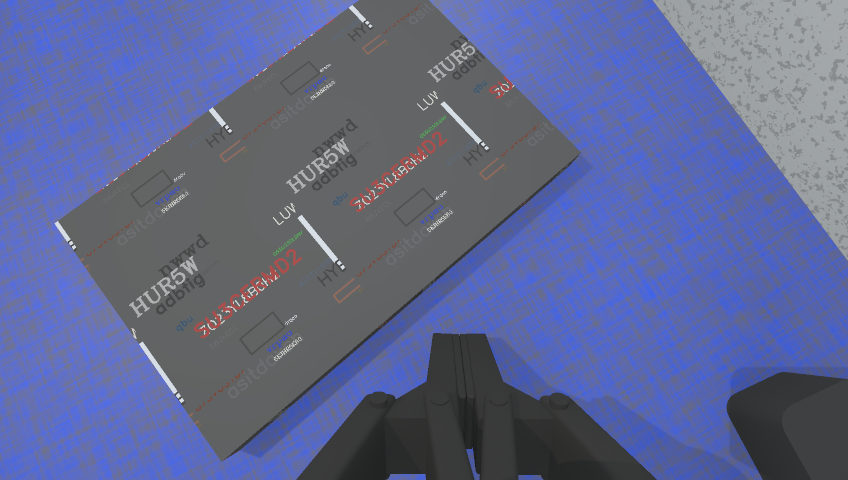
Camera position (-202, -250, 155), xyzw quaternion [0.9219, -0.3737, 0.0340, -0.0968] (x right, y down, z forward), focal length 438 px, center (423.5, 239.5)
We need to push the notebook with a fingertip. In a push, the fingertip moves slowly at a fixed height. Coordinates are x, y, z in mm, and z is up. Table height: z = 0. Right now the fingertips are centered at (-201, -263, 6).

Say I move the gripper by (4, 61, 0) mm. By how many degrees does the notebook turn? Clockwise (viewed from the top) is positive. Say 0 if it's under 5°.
0
